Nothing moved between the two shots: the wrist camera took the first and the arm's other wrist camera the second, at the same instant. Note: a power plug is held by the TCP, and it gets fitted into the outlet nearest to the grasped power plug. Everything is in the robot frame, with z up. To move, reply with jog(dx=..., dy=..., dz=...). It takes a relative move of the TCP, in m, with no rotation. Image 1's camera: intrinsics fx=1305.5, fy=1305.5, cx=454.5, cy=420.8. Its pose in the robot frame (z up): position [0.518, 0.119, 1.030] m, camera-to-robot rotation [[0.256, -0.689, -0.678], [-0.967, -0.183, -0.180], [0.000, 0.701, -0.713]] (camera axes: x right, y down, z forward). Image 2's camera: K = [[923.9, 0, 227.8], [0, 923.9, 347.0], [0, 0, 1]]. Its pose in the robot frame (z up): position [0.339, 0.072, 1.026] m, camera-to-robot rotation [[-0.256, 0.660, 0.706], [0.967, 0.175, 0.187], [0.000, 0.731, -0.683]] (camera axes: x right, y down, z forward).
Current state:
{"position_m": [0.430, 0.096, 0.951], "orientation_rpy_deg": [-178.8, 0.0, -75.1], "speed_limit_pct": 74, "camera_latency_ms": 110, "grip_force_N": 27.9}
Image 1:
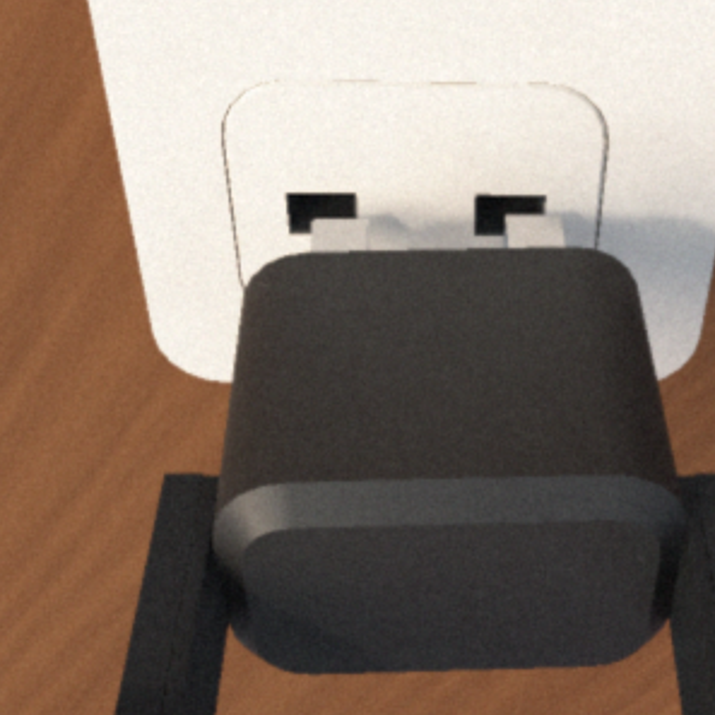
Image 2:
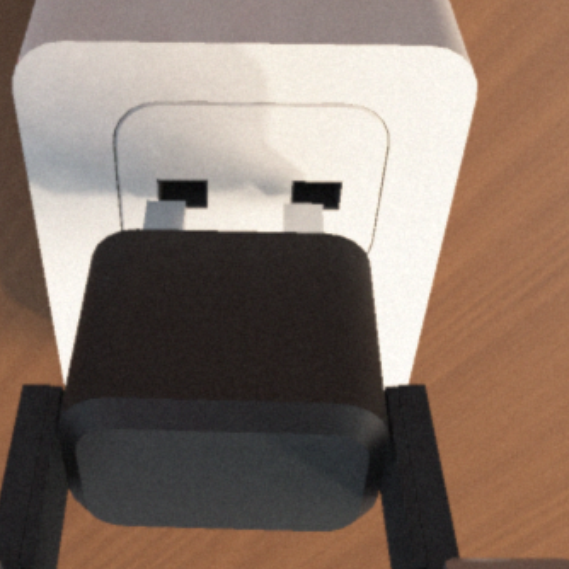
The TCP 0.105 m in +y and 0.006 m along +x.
jog(dx=0.006, dy=0.105, dz=0.000)

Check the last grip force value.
27.9 N

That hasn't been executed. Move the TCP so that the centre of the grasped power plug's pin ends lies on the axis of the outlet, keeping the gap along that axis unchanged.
jog(dx=-0.001, dy=0.002, dz=0.000)
